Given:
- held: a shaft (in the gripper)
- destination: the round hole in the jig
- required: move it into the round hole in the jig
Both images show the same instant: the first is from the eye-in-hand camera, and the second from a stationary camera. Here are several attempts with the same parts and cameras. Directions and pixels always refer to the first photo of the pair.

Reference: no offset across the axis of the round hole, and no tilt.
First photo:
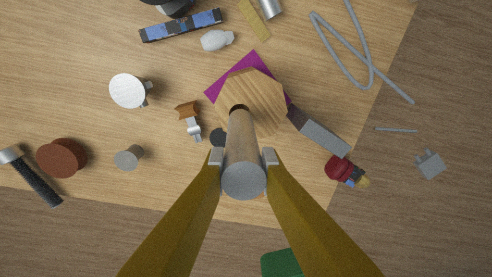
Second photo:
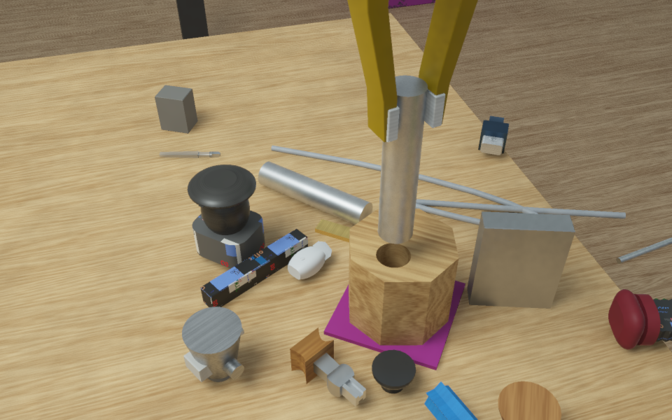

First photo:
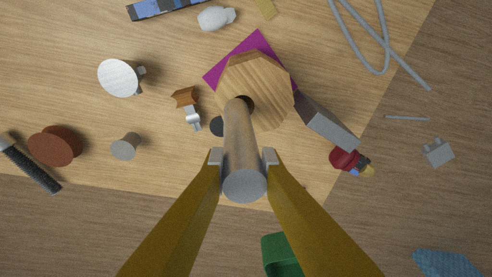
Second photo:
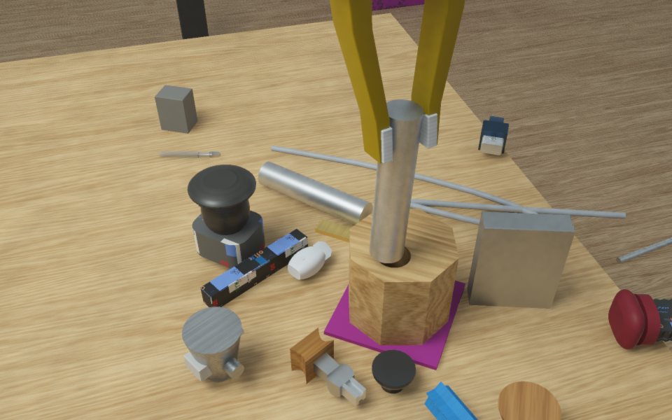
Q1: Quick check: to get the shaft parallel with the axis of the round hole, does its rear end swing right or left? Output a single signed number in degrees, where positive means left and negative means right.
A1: 3
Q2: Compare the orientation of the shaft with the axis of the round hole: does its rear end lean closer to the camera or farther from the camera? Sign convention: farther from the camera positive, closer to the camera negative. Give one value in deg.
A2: 0
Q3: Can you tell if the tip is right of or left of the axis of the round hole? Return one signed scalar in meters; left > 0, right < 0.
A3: 0.0069
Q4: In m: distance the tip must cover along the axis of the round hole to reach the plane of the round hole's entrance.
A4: 0.0078 m
